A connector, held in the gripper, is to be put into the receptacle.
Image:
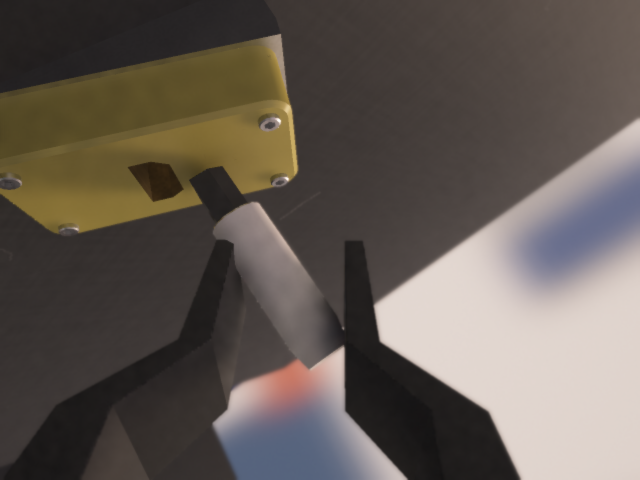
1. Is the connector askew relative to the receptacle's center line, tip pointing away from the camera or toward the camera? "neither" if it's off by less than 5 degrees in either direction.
neither
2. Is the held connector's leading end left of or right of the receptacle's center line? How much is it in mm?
right, 12.1 mm
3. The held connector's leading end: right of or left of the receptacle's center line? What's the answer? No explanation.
right
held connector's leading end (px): (211, 185)
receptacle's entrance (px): (159, 181)
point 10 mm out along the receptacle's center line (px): (165, 218)
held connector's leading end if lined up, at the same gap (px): (160, 192)
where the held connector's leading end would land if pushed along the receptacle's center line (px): (209, 174)
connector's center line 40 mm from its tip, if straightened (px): (244, 344)
